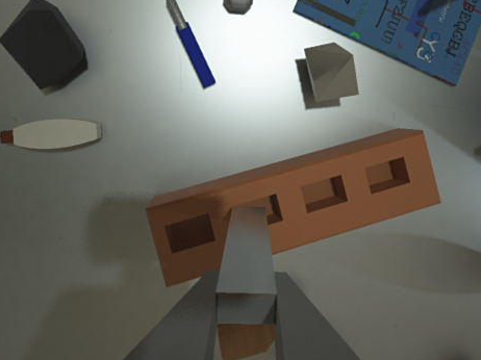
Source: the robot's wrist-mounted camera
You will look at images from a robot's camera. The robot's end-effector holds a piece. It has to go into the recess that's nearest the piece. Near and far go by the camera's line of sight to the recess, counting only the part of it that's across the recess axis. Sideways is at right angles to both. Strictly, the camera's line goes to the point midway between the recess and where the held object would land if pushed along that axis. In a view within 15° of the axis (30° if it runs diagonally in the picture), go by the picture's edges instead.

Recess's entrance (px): (258, 213)
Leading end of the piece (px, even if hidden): (248, 214)
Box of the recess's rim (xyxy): [233, 193, 283, 233]
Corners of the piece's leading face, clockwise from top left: (234, 207), (263, 208), (263, 221), (233, 220)
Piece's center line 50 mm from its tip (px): (247, 256)
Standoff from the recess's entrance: 0.16 cm
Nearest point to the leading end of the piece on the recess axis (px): (258, 214)
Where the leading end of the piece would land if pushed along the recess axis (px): (248, 213)

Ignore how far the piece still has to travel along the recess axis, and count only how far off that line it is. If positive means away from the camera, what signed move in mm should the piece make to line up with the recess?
+1.8 mm

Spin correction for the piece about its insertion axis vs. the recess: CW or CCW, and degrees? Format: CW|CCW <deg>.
CCW 16

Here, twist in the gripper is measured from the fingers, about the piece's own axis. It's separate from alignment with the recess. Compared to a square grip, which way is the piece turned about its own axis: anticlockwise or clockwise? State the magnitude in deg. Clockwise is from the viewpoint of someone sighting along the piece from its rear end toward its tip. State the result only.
0°

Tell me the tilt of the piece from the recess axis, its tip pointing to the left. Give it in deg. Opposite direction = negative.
-6
